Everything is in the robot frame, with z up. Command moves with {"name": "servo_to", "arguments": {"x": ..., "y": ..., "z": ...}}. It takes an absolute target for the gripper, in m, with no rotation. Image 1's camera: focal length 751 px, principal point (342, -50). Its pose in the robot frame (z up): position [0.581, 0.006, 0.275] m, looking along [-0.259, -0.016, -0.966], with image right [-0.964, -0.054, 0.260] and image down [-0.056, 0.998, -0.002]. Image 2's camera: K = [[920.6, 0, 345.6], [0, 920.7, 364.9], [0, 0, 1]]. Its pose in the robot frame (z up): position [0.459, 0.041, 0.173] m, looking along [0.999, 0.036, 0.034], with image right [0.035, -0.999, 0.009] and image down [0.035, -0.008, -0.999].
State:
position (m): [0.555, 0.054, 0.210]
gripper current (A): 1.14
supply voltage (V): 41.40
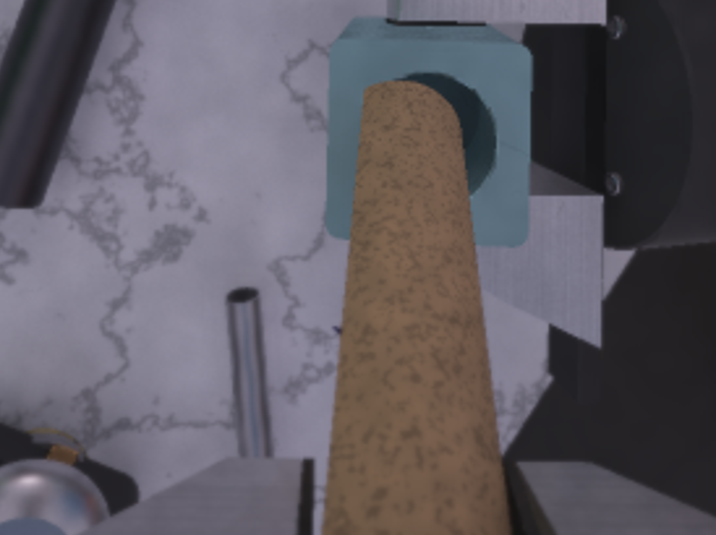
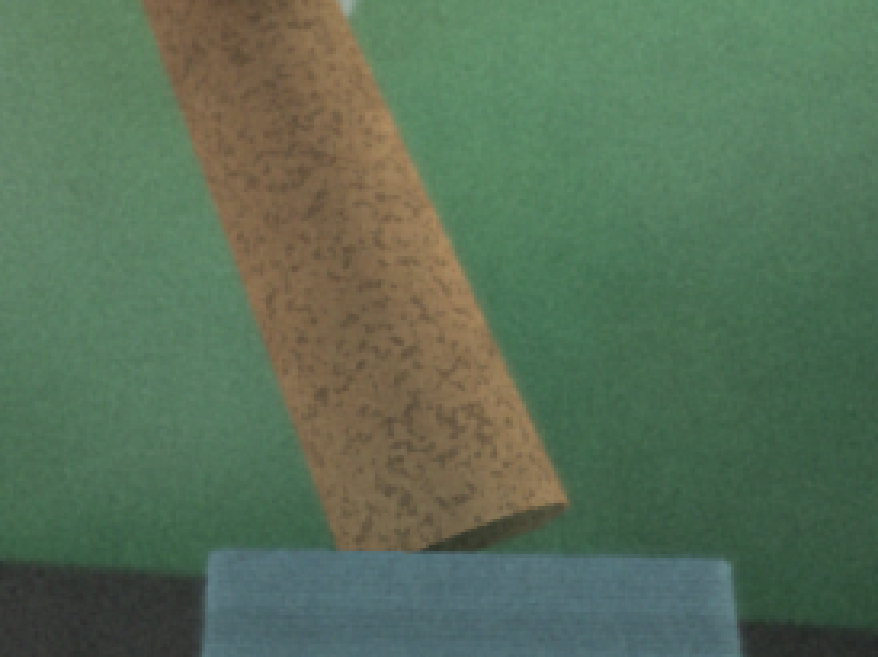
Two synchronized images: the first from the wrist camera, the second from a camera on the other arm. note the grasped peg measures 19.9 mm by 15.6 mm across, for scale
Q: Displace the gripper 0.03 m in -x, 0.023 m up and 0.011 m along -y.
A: {"name": "servo_to", "arguments": {"x": 0.525, "y": 0.043, "z": 0.233}}

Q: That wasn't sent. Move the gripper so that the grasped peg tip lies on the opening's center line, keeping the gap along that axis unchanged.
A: {"name": "servo_to", "arguments": {"x": 0.550, "y": 0.056, "z": 0.212}}
